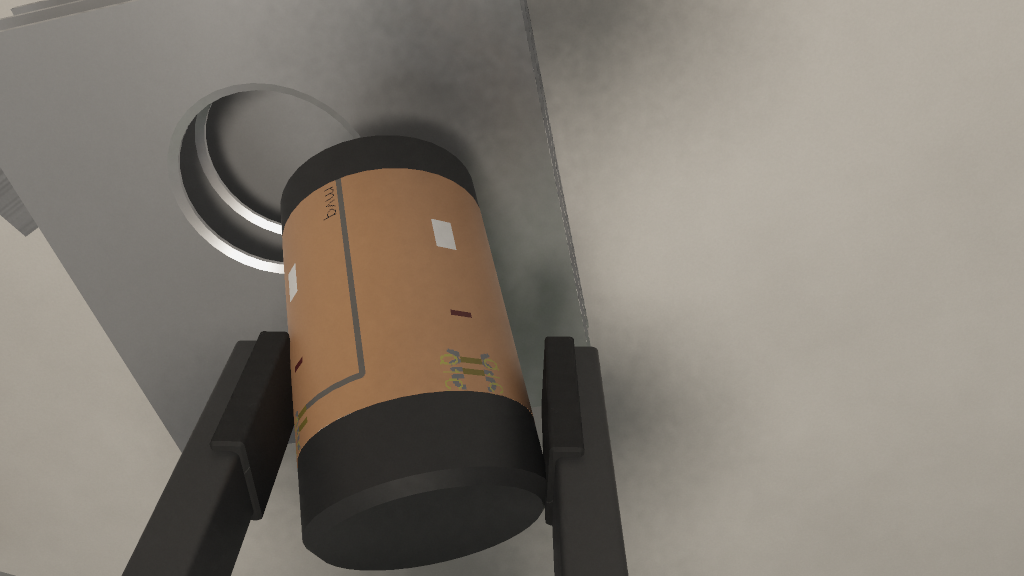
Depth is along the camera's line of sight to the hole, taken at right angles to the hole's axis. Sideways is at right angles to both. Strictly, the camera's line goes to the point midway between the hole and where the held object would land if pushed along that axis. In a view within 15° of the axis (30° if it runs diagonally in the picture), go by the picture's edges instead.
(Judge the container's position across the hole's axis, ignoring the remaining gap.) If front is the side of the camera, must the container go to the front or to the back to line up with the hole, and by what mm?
To the back, 19.0 mm.
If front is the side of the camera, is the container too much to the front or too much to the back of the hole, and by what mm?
Too much to the front, 19.0 mm.
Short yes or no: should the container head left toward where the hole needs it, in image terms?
Yes
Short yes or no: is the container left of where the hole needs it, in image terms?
No
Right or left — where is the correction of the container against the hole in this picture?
Left
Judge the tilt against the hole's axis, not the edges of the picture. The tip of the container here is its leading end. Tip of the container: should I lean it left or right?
Right.
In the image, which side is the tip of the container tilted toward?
Left
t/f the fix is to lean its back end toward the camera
true
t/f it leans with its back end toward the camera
false
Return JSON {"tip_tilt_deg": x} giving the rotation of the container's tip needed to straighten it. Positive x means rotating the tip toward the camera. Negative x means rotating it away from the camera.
{"tip_tilt_deg": -13}
